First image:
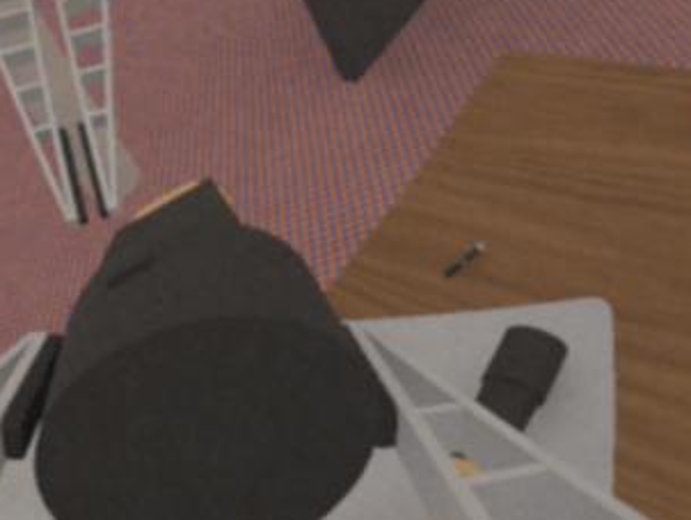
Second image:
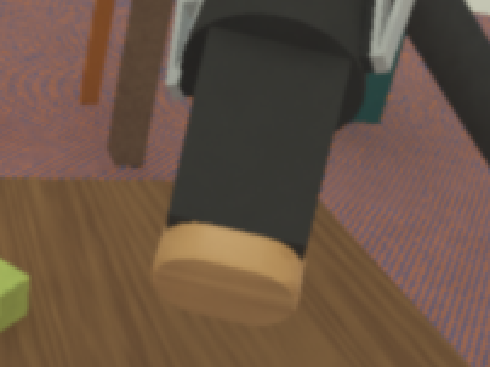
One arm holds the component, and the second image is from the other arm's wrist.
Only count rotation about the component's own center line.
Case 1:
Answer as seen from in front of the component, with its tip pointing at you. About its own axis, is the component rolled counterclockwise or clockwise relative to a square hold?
Clockwise
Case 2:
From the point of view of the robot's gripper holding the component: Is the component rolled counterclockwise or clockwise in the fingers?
Counterclockwise
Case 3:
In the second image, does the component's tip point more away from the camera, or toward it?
Toward
